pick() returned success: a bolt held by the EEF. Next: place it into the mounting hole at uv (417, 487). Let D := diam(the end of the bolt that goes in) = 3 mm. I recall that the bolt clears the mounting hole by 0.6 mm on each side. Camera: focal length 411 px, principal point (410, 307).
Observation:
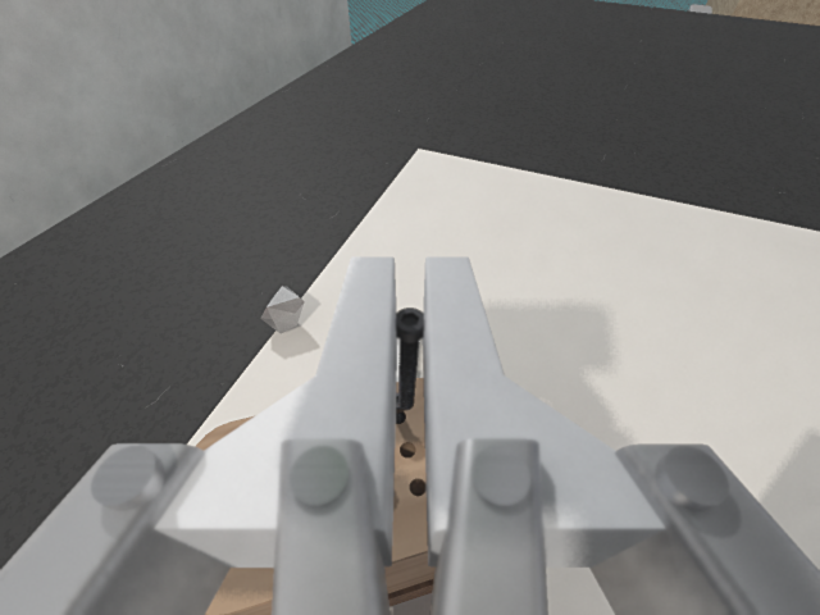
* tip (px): (406, 403)
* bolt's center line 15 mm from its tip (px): (408, 360)
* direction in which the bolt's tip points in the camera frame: [-0.03, 0.63, 0.78]
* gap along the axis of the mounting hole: 34 mm
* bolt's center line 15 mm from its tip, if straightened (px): (405, 357)
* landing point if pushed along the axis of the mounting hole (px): (407, 468)
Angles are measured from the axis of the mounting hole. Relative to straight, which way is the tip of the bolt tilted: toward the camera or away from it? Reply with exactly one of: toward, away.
away
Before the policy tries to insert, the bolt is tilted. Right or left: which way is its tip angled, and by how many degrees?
Left, 2 degrees
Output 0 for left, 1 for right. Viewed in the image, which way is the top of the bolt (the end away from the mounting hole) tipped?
1
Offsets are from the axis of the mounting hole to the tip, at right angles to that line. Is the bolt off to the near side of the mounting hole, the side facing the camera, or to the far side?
far
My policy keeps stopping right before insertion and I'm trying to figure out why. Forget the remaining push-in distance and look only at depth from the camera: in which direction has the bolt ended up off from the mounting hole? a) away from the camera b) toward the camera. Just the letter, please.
a
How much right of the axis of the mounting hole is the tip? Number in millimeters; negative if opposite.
-3
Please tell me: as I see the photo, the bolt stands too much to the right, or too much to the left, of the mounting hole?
Too much to the left
